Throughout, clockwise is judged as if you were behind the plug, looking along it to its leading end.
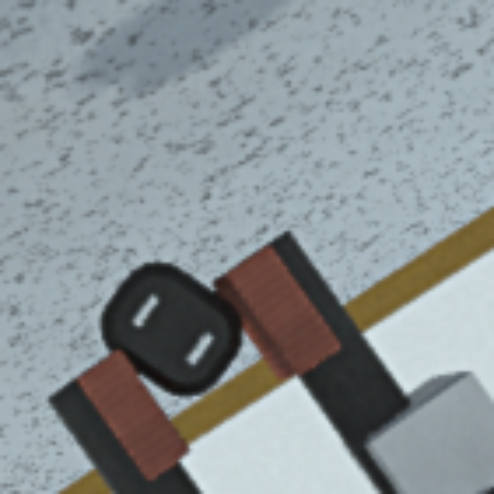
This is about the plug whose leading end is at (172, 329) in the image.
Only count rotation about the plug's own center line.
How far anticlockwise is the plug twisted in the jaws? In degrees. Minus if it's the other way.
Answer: -19.5
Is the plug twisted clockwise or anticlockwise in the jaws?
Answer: clockwise
